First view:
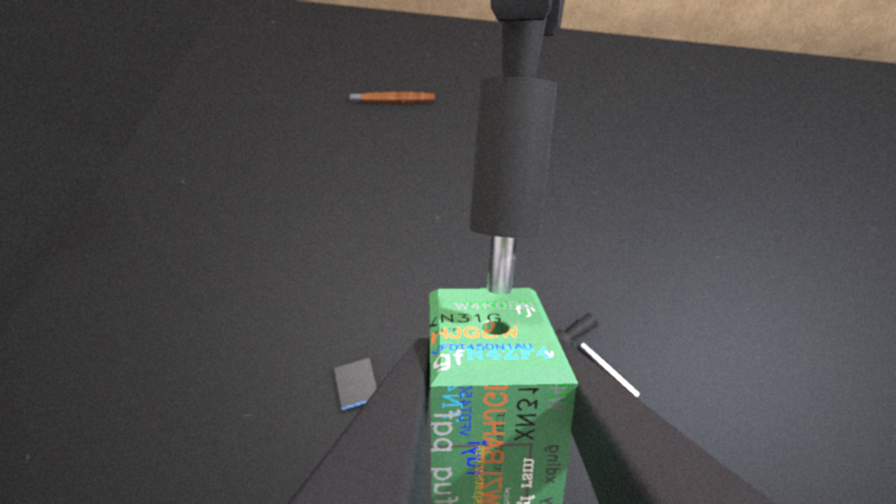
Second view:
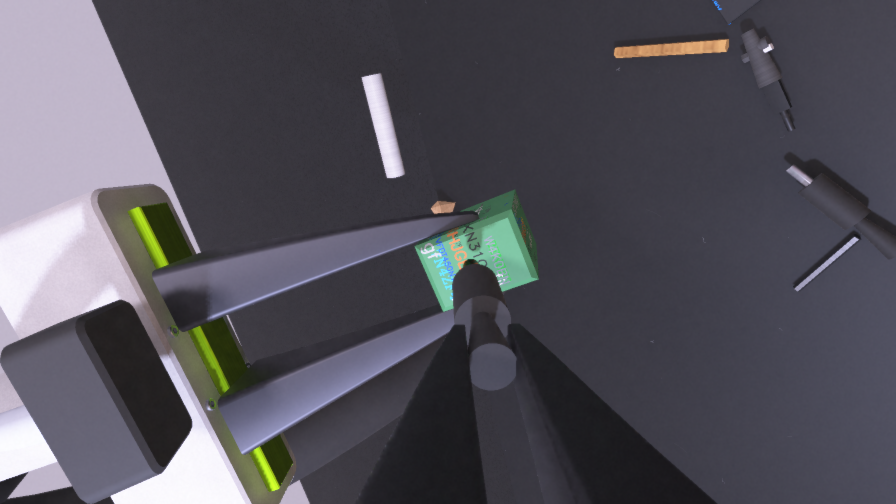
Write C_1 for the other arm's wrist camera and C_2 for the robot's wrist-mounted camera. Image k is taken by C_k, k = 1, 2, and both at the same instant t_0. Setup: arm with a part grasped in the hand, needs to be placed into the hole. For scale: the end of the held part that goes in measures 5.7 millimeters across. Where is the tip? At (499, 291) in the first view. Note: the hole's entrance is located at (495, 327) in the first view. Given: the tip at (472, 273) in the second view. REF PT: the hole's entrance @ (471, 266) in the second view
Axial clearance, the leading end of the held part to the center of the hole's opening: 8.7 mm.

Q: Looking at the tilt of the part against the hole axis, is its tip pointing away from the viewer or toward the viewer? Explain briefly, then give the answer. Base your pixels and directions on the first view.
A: If it were straight, the part would be seen about 64° from end-on
It's seen about 73° from end-on
Its tail end leans 73 - 64 = 9° away from the viewer, so its tip points toward the viewer
Answer: Toward
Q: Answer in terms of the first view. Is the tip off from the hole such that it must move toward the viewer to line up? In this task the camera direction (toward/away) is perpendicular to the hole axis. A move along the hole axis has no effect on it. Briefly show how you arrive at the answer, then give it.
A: The first view: tip at (499, 291), hole at (495, 327)
The second view: tip at (472, 273), hole at (471, 266)
Let g be the gap along the axis, d the offset away from the first view's camera, and s the offset to the right in the first view
s ≈ 0.5 mm
In the first view it looks 8.3 mm out along the axis: 0.86 g + 0.51 d = 8.3
In the second view it looks 1.5 mm across the axis (right is positive): 0.83 d + 0.56 s = 1.5
Solving: g = 8.8 mm, d = 1.5 mm
Answer: Yes
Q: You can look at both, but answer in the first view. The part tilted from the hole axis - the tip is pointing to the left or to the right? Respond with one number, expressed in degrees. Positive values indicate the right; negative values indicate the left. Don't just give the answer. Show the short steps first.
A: Tip at (499, 291)
50 mm back along its center line: (519, 62)
If it were straight, that would be at (510, 58)
The difference has a component of 9.6 px to the right
At about 5.01 px/mm, that's 9.6 / 5.01 = 1.9 mm
Its tail end leans asin(1.9 / 50) = 2° that way, so its tip points to the left
Answer: -2
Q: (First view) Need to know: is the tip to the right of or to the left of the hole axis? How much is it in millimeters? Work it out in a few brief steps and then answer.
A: Tip at (499, 291), hole at (495, 327)
Gap along the axis ≈ 8.7 mm
Pushed straight in, it lands at (497, 323)
Its miss has a component of 1.9 px to the right
Scale that way ≈ 4.24 px/mm
Offset = 1.9 / 4.24 = 0.4 mm
Answer: Right, 0.4 mm
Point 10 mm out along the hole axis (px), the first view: (497, 288)
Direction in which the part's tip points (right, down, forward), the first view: [-0.06, 0.97, 0.22]
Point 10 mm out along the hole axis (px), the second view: (468, 274)
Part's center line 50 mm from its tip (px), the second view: (483, 328)
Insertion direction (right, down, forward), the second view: [0.16, -0.25, 0.95]
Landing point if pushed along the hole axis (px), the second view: (475, 267)
